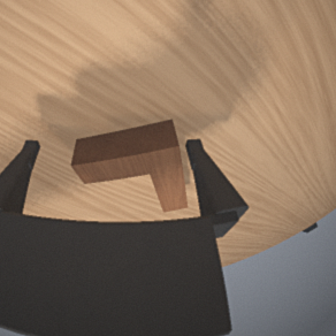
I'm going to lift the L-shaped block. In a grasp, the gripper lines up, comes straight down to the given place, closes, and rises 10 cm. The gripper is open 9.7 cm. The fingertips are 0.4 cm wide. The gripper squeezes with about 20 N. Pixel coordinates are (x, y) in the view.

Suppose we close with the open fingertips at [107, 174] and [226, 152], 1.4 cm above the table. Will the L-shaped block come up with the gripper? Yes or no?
Yes
